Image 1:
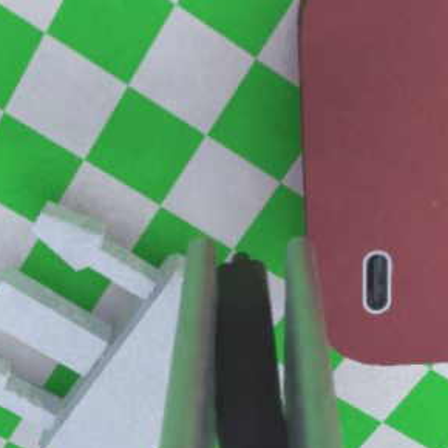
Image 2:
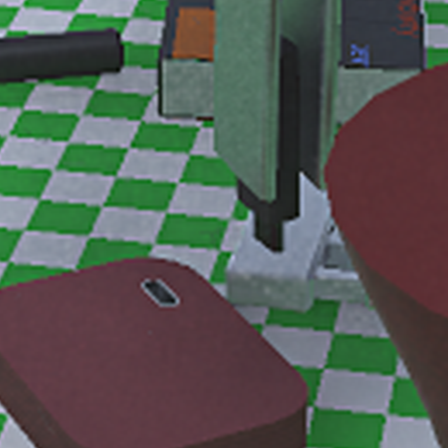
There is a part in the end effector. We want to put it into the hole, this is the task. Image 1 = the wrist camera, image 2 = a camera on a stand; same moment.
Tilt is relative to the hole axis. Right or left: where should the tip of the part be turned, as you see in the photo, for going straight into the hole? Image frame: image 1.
right

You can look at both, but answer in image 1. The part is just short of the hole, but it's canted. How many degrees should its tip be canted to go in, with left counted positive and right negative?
-1.9°

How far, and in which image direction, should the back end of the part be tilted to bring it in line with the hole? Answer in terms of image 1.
1.9° to the left

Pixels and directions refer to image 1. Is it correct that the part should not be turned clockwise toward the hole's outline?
No

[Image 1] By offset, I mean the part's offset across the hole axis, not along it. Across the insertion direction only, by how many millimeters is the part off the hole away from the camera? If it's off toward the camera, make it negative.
-7 mm

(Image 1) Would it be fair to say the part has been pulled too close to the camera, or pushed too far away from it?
pulled

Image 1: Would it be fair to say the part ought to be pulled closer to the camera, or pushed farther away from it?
pushed

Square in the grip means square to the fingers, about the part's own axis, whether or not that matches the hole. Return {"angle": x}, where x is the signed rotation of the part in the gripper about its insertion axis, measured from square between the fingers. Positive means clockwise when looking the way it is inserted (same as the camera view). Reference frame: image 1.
{"angle": -6.2}

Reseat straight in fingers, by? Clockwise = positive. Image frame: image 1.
+6.2°

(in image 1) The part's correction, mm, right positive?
18 mm

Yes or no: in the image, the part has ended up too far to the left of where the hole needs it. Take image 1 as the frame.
Yes

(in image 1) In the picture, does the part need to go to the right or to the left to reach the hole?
It needs to go to the right.
